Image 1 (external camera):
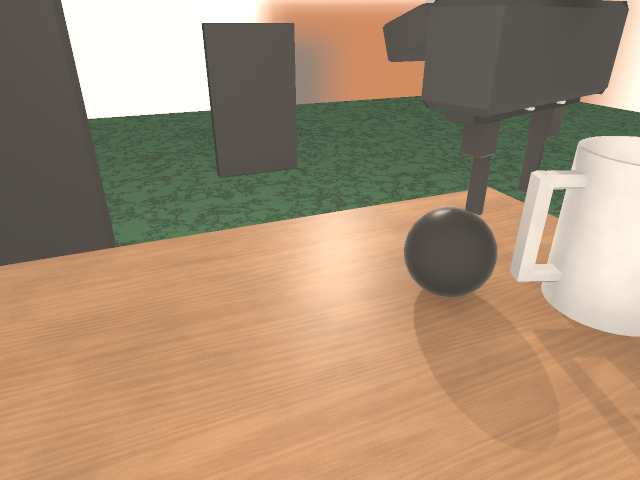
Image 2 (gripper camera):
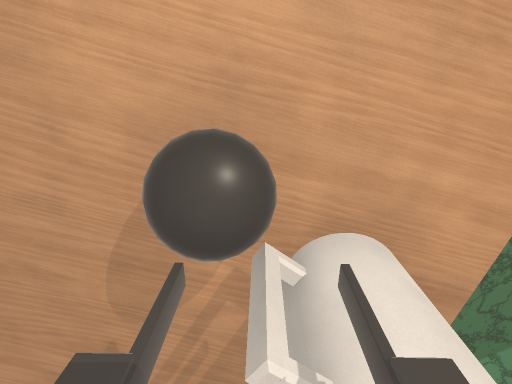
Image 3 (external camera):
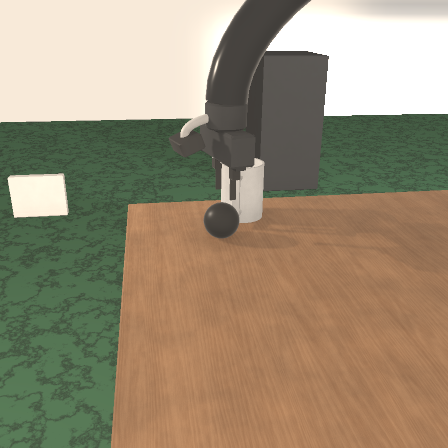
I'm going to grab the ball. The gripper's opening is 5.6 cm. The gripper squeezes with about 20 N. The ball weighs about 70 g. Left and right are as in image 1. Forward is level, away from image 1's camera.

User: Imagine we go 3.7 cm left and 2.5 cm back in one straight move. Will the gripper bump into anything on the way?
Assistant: No.
